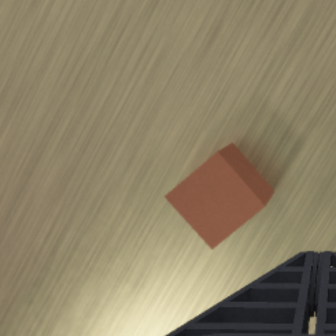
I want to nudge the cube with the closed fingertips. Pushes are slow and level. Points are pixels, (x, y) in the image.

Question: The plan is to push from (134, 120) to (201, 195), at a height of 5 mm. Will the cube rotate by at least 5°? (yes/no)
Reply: yes
